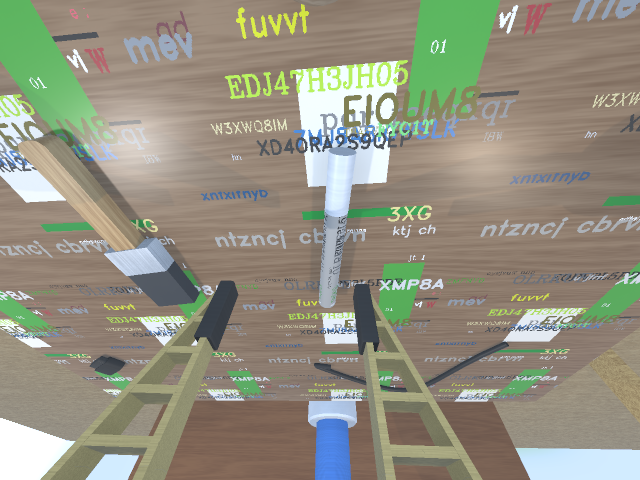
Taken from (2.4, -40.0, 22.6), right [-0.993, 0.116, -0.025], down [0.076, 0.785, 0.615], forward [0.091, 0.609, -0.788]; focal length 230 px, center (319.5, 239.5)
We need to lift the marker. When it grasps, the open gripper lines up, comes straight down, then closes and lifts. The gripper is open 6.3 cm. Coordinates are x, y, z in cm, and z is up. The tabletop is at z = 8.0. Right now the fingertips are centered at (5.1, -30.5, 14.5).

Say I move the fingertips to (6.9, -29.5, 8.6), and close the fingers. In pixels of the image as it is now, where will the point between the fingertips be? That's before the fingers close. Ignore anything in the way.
(282, 239)

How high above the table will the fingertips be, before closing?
0.6 cm

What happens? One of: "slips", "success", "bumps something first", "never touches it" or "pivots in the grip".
bumps something first
